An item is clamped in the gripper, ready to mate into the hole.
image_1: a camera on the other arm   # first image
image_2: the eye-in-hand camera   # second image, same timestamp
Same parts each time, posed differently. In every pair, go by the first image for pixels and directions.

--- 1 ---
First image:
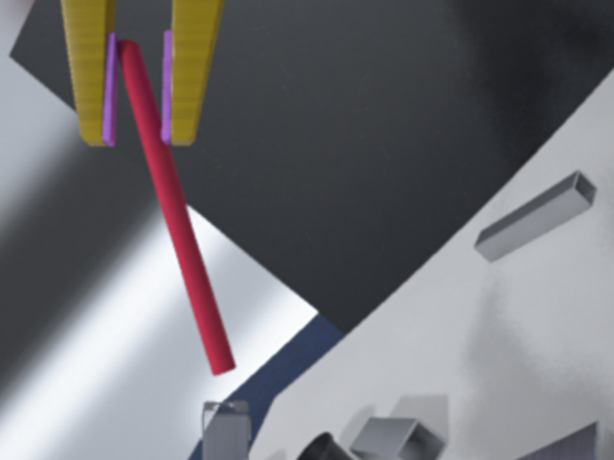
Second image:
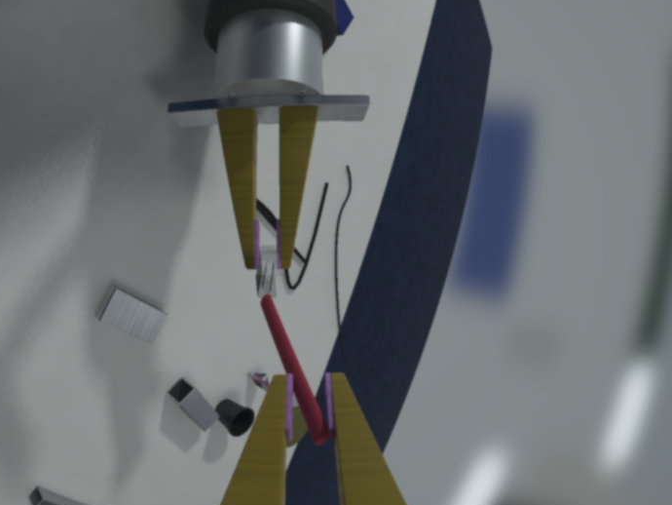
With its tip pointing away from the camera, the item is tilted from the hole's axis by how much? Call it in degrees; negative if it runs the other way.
-6
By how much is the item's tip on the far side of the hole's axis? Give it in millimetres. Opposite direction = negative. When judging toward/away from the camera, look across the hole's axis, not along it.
2.9
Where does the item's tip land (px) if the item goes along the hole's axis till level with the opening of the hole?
(225,404)
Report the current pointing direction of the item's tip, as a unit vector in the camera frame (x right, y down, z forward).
[0.30, 0.94, -0.17]

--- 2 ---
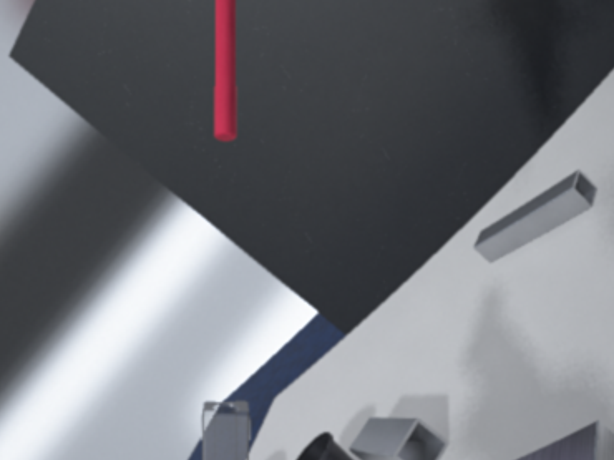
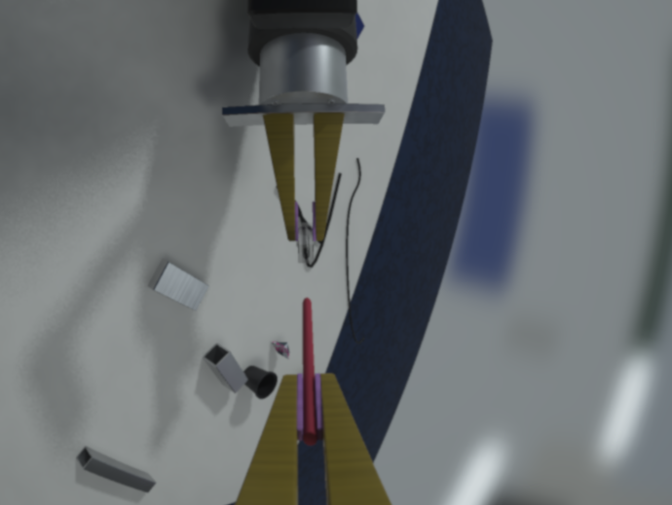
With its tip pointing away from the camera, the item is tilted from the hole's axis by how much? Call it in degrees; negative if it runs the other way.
0
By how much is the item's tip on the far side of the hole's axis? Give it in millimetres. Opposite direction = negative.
0.0
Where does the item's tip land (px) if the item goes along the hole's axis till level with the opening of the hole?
(225,408)
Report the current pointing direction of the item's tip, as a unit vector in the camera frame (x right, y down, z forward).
[0.00, 1.00, -0.07]

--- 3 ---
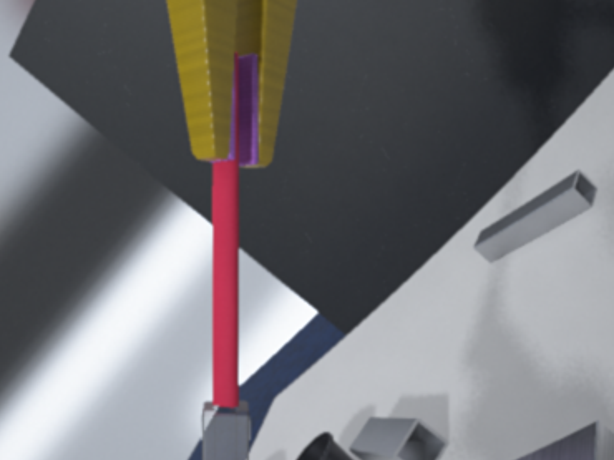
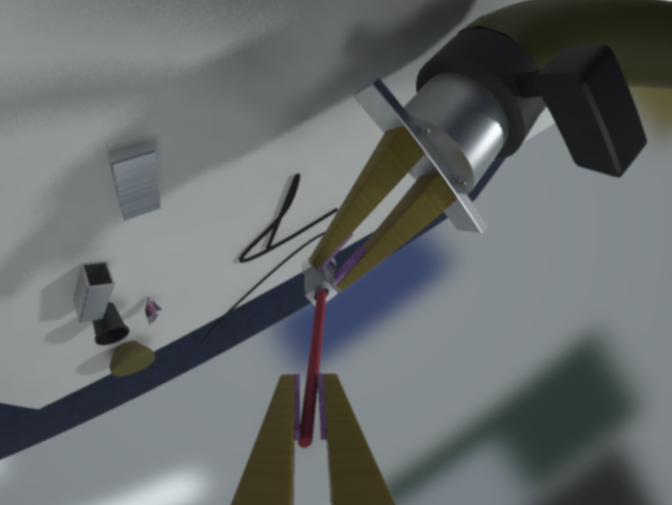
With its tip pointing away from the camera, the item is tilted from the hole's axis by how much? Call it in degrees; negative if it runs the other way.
-8
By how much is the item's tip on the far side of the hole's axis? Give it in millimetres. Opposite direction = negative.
0.0
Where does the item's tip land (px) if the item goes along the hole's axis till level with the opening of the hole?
(225,408)
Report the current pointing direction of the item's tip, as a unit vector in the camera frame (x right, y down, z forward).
[0.00, 0.98, -0.21]
